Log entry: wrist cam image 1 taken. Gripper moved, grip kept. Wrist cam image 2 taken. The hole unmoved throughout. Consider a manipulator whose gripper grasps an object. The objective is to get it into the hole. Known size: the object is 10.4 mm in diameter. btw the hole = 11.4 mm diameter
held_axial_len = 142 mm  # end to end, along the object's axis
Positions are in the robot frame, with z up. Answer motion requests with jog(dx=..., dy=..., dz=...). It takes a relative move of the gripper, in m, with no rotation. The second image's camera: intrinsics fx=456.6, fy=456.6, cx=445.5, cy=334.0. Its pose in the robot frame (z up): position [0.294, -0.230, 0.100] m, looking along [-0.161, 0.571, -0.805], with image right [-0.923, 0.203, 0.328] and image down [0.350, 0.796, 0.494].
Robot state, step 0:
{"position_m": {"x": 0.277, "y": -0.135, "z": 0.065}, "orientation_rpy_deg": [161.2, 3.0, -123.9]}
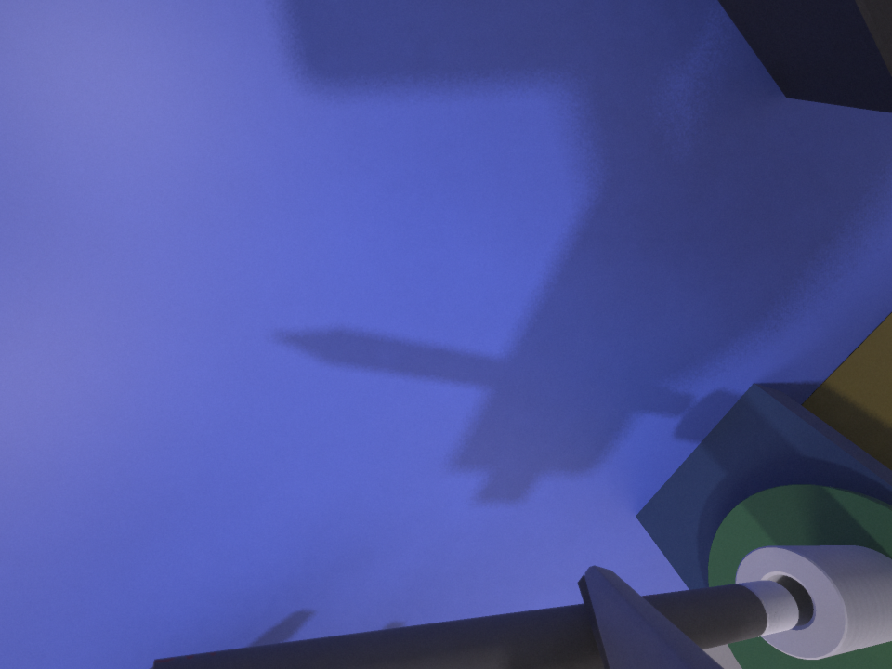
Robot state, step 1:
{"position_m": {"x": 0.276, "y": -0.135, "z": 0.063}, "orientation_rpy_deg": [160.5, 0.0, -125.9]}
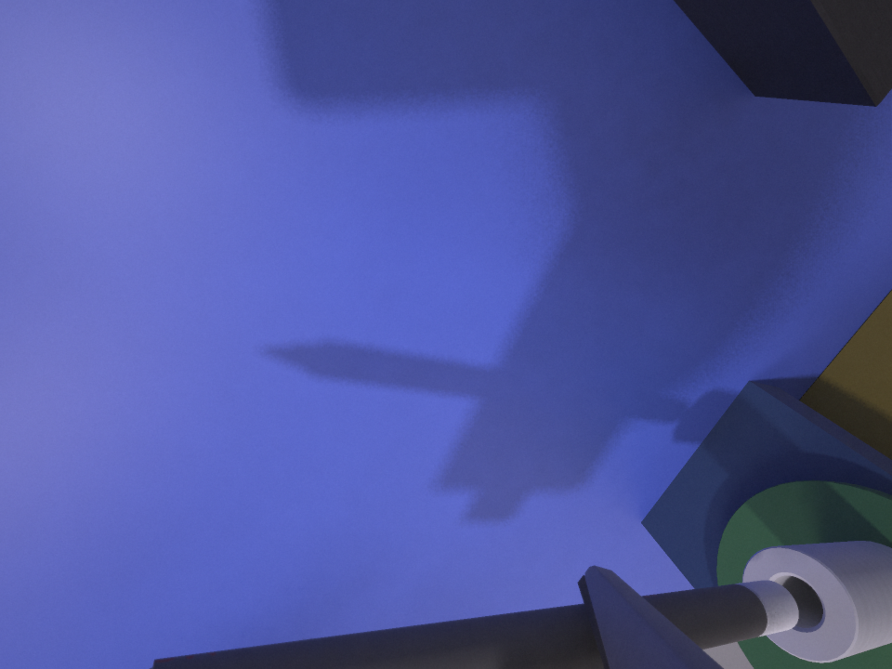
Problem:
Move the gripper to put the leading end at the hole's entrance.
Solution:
jog(dx=-0.007, dy=0.005, dz=0.000)
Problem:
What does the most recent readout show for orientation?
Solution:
[160.5, 0.0, -125.9]
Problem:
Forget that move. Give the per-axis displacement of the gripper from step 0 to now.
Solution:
{"x": -0.001, "y": 0.000, "z": -0.002}
